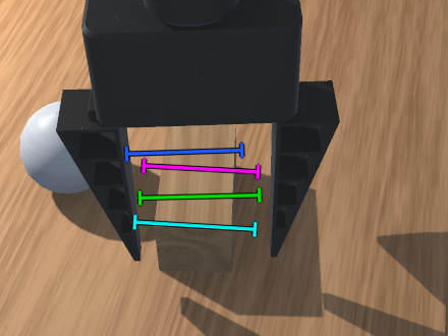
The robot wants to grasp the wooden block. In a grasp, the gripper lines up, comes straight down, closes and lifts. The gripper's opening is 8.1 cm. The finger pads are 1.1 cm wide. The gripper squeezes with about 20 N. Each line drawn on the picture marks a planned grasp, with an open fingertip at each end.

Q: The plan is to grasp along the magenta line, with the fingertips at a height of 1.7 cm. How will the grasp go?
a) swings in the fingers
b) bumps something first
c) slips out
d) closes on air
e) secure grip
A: e
